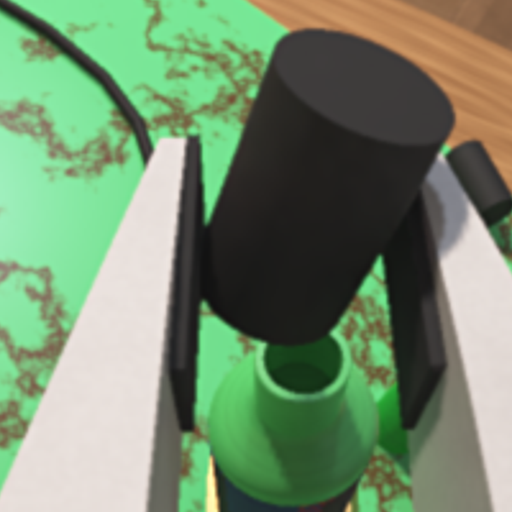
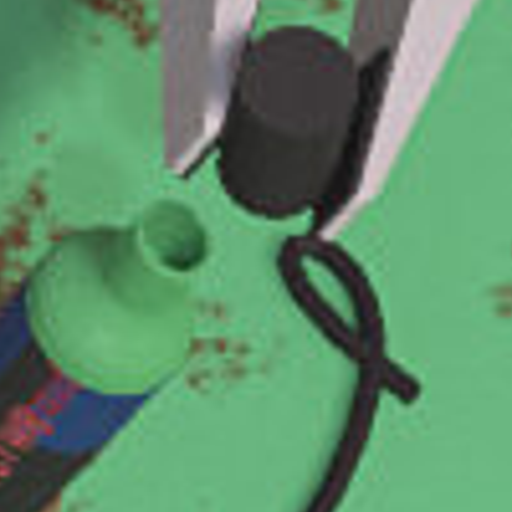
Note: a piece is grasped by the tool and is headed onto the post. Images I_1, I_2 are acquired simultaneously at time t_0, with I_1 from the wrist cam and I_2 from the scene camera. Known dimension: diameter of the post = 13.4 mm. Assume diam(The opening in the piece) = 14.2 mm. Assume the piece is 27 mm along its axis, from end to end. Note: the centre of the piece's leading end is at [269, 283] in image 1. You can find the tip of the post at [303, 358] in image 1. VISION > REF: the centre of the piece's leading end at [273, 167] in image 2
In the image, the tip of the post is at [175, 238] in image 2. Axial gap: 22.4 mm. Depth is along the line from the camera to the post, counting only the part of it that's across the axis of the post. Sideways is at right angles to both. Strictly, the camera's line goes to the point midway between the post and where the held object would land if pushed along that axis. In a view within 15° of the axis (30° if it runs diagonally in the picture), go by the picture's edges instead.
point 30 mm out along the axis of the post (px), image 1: [321, 224]
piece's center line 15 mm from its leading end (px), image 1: [319, 182]
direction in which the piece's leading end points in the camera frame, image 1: [-0.28, 0.80, 0.53]
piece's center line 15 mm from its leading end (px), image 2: [287, 119]
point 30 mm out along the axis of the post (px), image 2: [262, 139]
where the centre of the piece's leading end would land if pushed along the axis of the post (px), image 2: [208, 239]
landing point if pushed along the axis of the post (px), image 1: [265, 373]
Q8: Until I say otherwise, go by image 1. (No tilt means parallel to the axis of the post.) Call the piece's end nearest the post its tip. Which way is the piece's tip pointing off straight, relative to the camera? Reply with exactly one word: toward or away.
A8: toward
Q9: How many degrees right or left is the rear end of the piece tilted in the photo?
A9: 16° right.
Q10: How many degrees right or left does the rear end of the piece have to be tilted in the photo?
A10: 16° left.
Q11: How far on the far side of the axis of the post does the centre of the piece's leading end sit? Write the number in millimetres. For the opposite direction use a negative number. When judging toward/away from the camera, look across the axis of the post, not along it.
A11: -2.8
